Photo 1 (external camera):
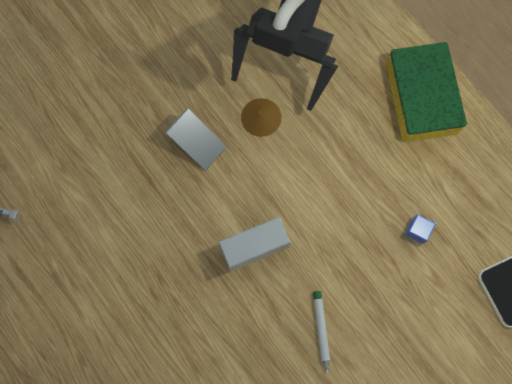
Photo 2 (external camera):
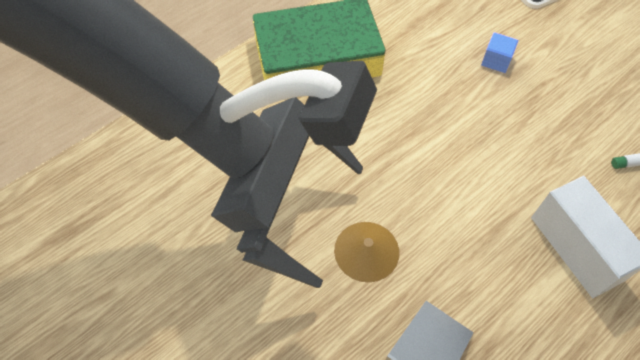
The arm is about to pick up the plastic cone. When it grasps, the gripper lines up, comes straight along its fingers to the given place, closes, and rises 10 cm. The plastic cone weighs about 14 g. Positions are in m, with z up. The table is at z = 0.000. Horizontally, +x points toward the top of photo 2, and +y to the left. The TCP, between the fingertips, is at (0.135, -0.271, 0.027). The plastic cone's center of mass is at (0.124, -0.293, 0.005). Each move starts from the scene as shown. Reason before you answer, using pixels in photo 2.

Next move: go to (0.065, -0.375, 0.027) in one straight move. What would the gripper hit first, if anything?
Path of the gripper's tip: (341, 224) to (487, 312)
Height above the table: 0.027 m to 0.027 m
After 0.067 m, a finger hits the steel wedge at (399, 339).
Answer: The steel wedge

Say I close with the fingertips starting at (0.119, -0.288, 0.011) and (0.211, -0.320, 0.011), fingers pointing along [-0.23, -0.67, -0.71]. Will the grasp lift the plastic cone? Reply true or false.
Open fingertips: (362, 251) and (394, 154)
Their height above the table: 0.011 m
Way in: a finger hits the plastic cone at (357, 248).
Answer: false

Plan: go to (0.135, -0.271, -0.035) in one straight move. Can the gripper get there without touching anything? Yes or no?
Path of the gripper's tip: (341, 224) to (339, 254)
Height above the table: 0.027 m to -0.035 m
After 0.025 m, a finger hits the table at (318, 297).
Answer: No
